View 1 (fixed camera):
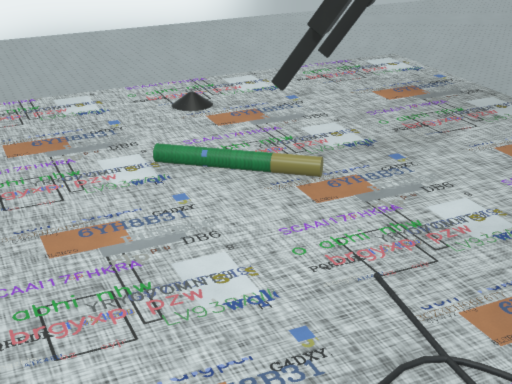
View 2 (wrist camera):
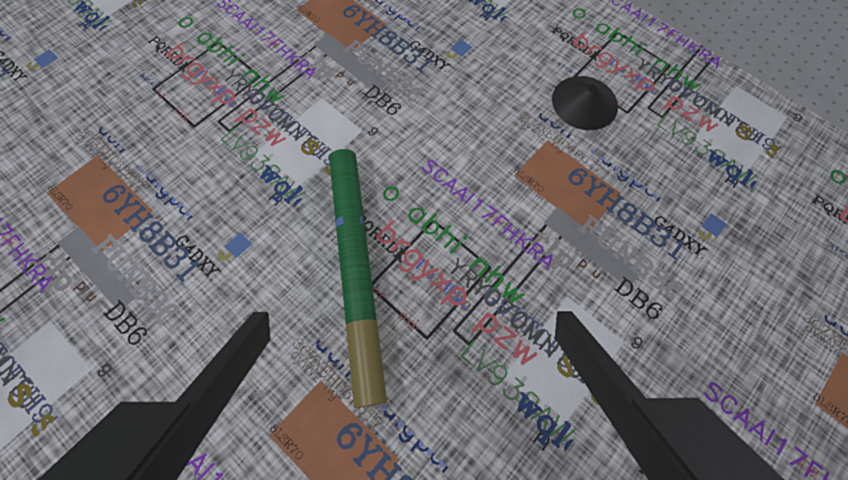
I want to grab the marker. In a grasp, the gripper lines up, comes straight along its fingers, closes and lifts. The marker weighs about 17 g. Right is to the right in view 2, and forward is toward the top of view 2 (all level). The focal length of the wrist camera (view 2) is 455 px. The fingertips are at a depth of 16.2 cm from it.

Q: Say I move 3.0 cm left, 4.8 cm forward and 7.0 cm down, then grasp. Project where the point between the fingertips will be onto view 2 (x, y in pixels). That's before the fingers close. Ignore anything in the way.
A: (358, 258)

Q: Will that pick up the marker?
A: Yes
